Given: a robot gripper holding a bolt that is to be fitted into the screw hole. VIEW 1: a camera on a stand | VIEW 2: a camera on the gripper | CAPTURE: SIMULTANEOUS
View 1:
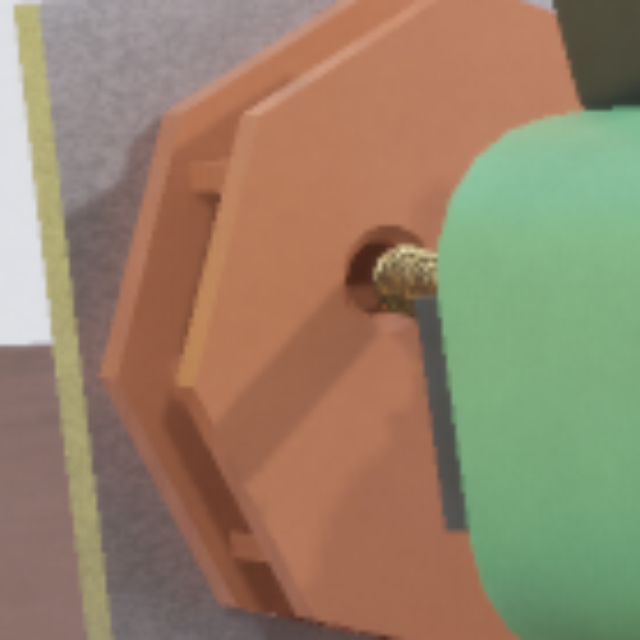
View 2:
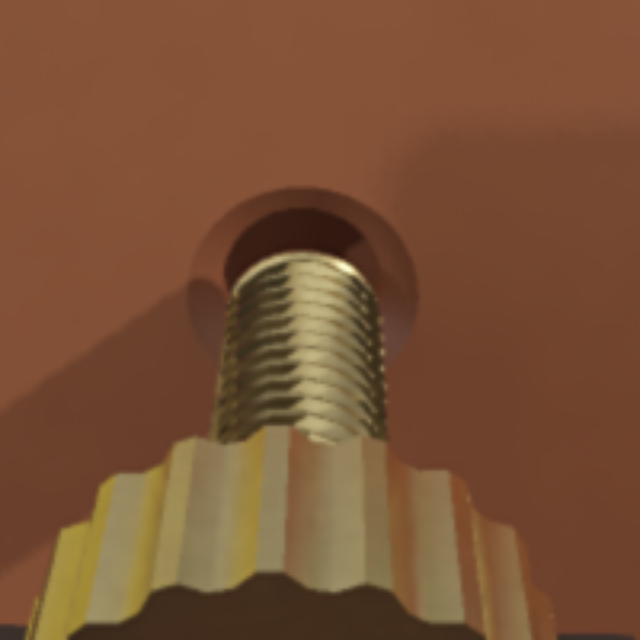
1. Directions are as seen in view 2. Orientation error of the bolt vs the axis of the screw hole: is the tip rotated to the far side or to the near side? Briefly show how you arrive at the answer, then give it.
If it were straight, the bolt would be seen about 24° from end-on
It's seen about 32° from end-on
Its tail end leans 32 - 24 = 8° to the far side, so its tip points to the near side
Final answer: near side
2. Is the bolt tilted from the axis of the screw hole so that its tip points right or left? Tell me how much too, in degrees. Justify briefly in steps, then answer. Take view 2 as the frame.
Tip at [303, 315]
20 mm back along its center line: [293, 588]
If it were straight, that would be at [306, 531]
The difference has a component of 13.6 px left
At about 26.04 px/mm, that's 13.6 / 26.04 = 0.5 mm
Its tail end leans asin(0.5 / 20) = 1° that way, so its tip points right
Final answer: right, 1°
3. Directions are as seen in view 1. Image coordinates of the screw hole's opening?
[387, 278]
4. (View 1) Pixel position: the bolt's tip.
[401, 279]
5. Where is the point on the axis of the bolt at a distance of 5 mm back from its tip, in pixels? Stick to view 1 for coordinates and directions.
[426, 286]
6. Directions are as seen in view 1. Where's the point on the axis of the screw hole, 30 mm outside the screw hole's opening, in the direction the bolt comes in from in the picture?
[543, 289]
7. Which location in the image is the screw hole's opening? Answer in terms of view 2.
[302, 296]
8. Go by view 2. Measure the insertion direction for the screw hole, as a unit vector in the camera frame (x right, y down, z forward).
[0.06, -0.26, 0.96]
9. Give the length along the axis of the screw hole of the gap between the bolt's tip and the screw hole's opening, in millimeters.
2.6 mm
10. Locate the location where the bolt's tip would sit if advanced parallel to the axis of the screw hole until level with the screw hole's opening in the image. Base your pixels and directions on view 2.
[302, 295]
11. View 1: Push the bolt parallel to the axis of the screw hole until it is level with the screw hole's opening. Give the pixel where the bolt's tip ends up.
[388, 278]
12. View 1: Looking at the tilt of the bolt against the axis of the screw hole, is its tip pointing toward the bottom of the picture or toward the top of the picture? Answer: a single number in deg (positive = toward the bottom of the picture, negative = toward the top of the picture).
-8
